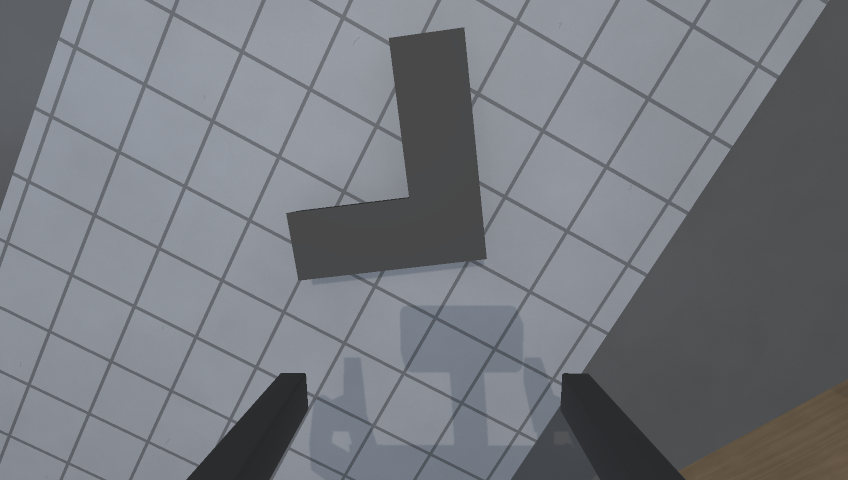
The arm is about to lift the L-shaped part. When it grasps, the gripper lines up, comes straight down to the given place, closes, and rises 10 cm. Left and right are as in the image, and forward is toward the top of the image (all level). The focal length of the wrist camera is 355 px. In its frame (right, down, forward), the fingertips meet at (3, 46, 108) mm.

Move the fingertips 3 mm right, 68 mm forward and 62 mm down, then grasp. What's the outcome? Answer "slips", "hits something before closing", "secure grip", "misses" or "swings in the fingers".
secure grip

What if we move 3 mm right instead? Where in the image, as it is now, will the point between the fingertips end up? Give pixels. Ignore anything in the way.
(442, 392)

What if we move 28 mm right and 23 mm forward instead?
(528, 320)
